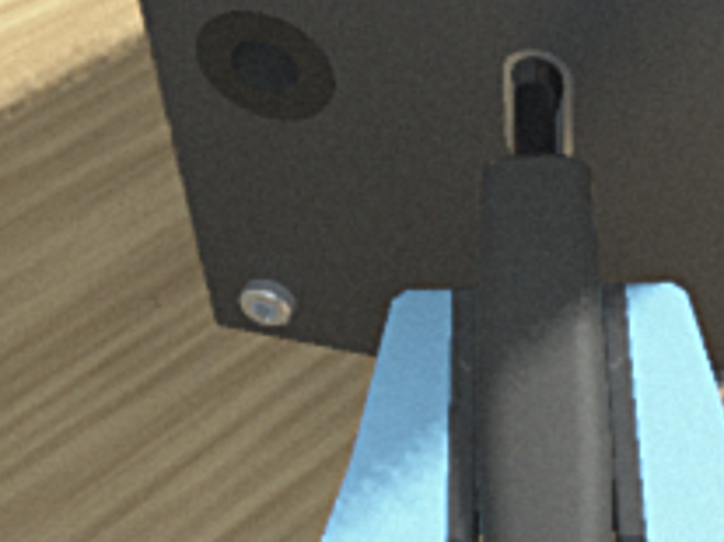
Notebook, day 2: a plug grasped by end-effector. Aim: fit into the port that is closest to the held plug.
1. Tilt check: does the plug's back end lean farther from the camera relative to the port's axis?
no
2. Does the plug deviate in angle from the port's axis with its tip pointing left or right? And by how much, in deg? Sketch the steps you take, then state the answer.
Tip at (533, 128)
20 mm back along its center line: (542, 417)
If it were straight, that would be at (440, 411)
The difference has a component of 98.9 px right
At about 20.08 px/mm, that's 98.9 / 20.08 = 4.9 mm
Its back end leans asin(4.9 / 20) = 14° that way, so its tip points left
Final answer: left, 14°
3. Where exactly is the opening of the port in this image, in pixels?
(538, 110)
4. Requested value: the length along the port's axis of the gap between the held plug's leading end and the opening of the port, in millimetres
1.5 mm
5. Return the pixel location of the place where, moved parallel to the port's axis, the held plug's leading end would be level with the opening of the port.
(539, 110)
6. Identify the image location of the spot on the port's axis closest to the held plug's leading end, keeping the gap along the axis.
(532, 128)
